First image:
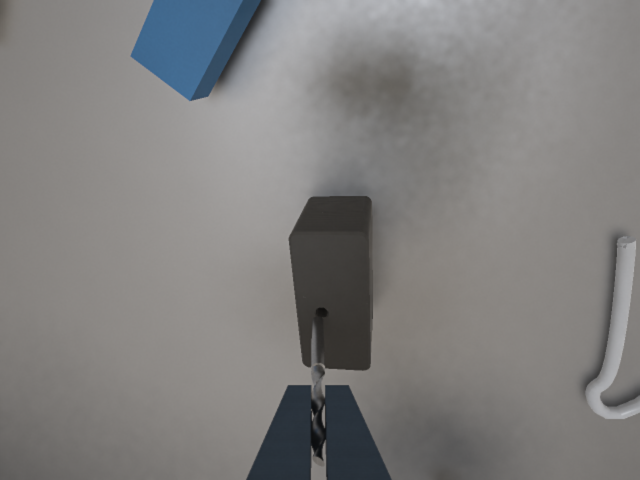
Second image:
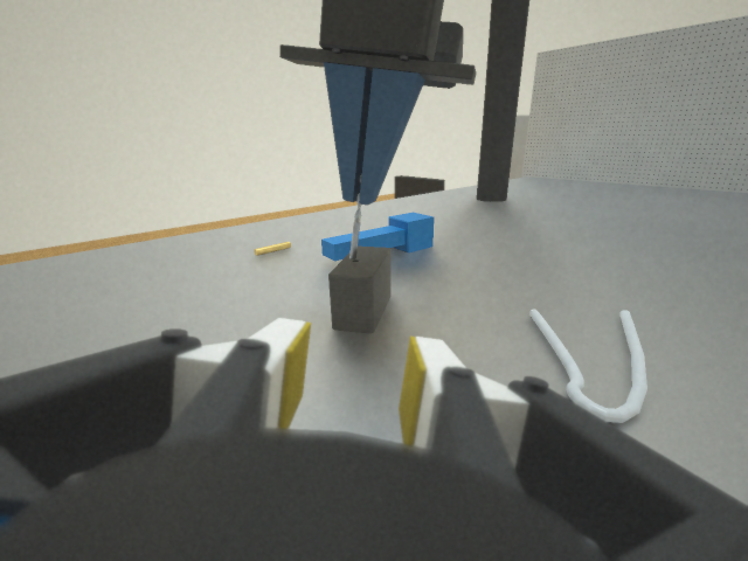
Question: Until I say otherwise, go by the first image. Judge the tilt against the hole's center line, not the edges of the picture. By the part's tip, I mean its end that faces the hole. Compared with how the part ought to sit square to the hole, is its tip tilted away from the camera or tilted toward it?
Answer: Away from the camera

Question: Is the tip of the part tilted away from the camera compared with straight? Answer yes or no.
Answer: yes

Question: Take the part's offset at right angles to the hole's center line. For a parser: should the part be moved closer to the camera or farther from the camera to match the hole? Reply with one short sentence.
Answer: It should be moved closer to the camera.

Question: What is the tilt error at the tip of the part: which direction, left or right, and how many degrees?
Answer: Left, 9°

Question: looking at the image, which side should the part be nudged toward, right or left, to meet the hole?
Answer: right
